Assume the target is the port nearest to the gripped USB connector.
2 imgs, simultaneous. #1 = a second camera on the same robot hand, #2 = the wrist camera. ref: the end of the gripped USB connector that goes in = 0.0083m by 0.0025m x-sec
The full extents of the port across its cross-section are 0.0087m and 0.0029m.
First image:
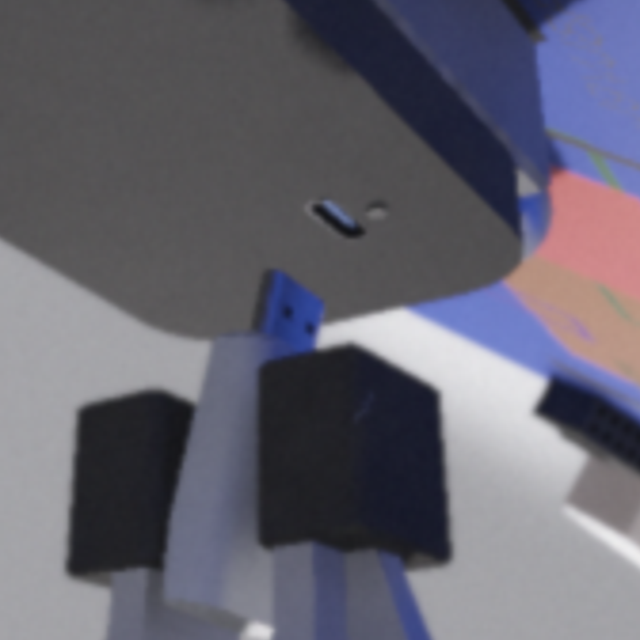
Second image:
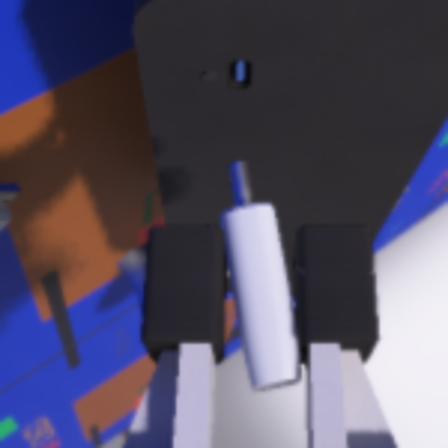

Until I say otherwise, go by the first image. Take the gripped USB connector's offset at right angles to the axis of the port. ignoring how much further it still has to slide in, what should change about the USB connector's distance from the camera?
make it farther
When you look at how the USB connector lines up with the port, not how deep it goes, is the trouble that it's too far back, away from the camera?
No
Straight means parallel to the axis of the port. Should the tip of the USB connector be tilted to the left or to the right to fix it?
The tip should be tilted to the left.
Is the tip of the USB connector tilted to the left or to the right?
The tip is tilted to the right.
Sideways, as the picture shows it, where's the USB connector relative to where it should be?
Too far left
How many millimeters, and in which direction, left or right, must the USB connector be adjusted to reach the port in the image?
4.2 mm, right
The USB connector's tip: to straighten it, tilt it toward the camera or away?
Away, by 3°.
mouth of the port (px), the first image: [338, 220]
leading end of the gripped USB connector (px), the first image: [294, 287]
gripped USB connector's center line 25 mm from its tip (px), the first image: [236, 570]
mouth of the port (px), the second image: [240, 75]
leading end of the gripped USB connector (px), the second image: [238, 169]
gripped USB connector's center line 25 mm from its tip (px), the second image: [270, 353]
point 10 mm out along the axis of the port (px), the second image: [239, 142]
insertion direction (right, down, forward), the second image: [0.00, -0.88, 0.48]
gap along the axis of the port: 10.6 mm
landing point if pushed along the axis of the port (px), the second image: [239, 100]
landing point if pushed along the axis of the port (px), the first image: [295, 184]
